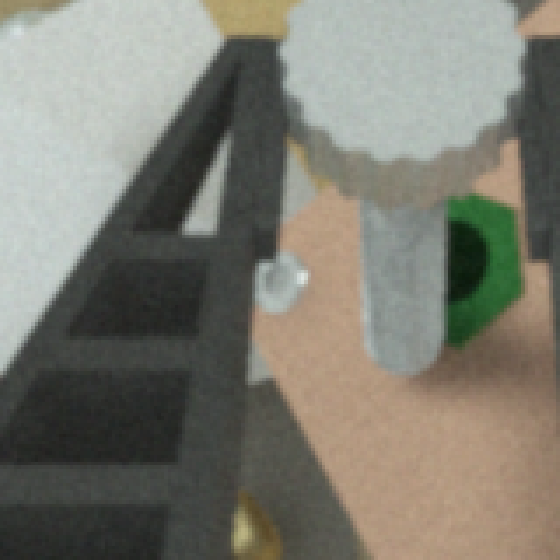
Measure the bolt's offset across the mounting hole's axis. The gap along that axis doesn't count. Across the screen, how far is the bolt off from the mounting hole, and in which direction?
5 mm to the left
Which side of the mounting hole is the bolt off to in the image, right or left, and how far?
Left, 5 mm
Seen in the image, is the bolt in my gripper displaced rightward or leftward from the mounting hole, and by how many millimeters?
Leftward, 5 mm
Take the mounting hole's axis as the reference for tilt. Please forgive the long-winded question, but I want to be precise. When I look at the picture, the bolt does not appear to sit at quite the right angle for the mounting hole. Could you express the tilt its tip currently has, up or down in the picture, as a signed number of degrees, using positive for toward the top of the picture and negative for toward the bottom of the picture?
-7.6°
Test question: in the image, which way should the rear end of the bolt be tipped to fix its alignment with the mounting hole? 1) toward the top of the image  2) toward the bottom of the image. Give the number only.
2
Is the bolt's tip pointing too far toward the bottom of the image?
Yes
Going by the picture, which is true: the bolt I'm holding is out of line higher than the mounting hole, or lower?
lower
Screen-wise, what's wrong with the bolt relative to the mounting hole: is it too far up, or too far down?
It's too far down on the screen.
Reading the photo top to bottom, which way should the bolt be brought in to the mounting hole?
Toward the top
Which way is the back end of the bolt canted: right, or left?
It's canted right.
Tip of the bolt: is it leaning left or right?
Left.
